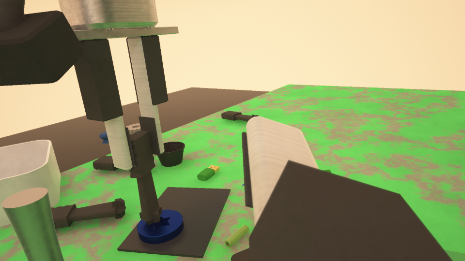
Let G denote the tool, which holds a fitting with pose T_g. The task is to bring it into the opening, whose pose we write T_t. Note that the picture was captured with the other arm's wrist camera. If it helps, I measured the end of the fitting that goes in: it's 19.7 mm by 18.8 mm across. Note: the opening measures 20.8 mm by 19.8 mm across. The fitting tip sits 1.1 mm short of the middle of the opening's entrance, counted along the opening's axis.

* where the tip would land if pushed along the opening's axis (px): (152, 221)
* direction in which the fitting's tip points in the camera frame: [0.08, 0.95, 0.31]
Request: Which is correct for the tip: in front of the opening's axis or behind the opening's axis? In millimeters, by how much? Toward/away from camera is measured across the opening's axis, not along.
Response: 3.6 mm behind
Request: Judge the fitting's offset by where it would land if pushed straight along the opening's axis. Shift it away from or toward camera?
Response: Toward
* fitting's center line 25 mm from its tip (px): (148, 196)
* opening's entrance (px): (160, 221)
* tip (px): (152, 220)
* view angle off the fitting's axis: 58°
